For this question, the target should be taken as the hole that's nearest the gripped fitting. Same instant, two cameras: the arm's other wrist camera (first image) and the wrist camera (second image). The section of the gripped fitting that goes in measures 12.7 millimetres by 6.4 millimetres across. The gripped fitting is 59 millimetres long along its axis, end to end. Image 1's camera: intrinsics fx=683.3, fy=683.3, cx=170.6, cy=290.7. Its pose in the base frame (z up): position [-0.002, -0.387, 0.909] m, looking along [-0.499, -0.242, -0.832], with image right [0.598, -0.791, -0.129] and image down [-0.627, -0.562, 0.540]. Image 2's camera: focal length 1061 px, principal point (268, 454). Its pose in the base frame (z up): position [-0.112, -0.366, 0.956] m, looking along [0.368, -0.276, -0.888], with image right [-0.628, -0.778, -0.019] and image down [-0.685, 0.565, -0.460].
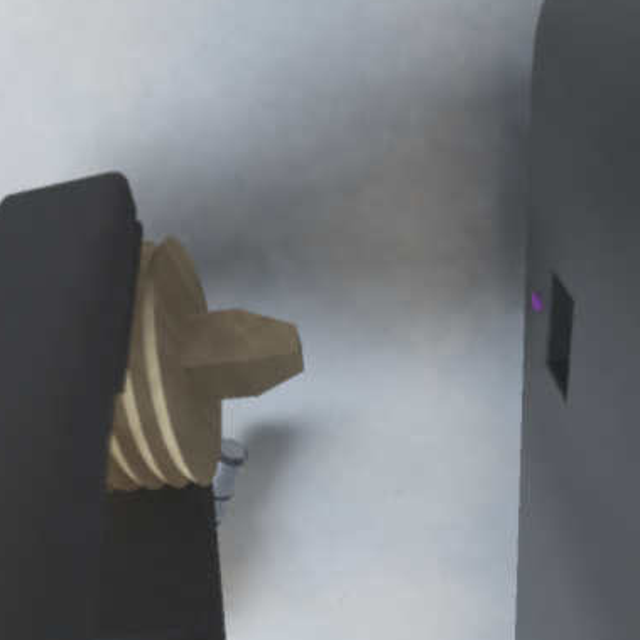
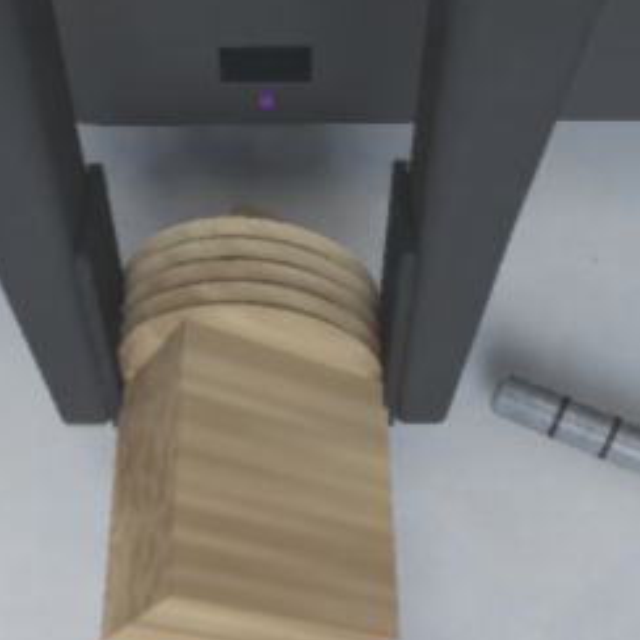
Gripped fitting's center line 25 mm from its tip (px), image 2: (252, 376)
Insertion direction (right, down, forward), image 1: [0.96, -0.13, -0.23]
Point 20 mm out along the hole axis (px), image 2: (264, 172)
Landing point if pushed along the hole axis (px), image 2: (256, 71)
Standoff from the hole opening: 27.2 mm
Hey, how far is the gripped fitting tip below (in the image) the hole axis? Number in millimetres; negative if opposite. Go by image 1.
-1.6
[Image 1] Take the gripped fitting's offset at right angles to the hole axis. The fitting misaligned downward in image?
No
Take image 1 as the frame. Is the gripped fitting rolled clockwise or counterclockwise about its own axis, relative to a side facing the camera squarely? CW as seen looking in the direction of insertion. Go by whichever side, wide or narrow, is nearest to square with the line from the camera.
Counterclockwise
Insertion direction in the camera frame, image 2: [0.00, -0.89, 0.46]
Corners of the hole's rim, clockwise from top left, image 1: (550, 266), (573, 301), (565, 401), (545, 362)
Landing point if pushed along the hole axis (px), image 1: (556, 319)
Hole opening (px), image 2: (265, 66)
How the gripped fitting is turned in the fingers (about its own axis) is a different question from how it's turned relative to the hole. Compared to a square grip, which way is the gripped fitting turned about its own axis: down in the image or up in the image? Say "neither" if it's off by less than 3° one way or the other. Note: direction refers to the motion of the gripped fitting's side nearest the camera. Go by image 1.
Down
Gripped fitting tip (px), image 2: (254, 217)
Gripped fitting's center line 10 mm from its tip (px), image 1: (216, 358)
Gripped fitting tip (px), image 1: (300, 348)
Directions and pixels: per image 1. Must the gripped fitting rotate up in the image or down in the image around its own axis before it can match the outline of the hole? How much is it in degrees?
Up, 31°
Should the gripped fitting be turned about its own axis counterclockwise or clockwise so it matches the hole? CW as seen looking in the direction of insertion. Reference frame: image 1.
Counterclockwise
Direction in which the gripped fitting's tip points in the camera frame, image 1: [0.96, -0.13, -0.23]
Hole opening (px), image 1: (558, 334)
